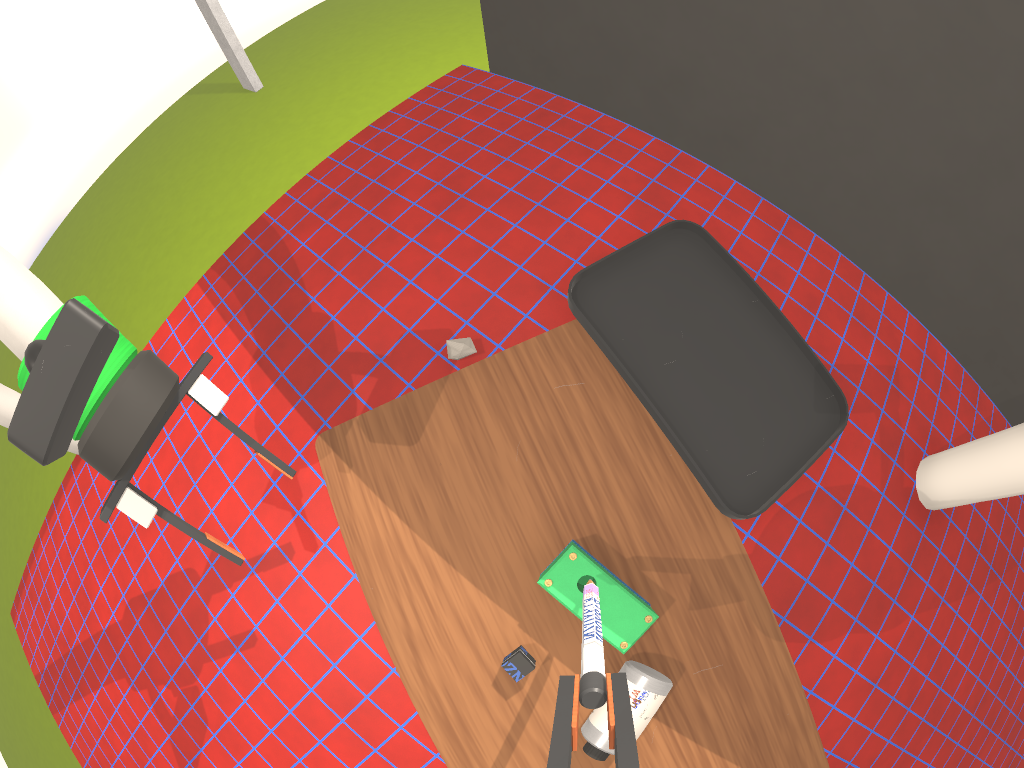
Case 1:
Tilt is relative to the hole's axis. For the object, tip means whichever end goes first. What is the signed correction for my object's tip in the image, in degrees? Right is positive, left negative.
-2°
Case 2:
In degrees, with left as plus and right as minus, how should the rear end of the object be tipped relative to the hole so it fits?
-2°
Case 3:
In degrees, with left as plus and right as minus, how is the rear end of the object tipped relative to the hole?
+2°
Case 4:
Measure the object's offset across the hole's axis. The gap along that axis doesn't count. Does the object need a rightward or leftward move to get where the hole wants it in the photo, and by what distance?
Leftward, 1.7 mm
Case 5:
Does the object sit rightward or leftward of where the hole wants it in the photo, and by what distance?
Rightward, 1.7 mm
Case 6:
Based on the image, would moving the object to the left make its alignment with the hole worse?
No
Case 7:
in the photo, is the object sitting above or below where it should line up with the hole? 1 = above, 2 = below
1
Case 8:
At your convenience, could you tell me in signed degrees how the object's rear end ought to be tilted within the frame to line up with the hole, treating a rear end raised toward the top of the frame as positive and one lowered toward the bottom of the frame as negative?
+10°
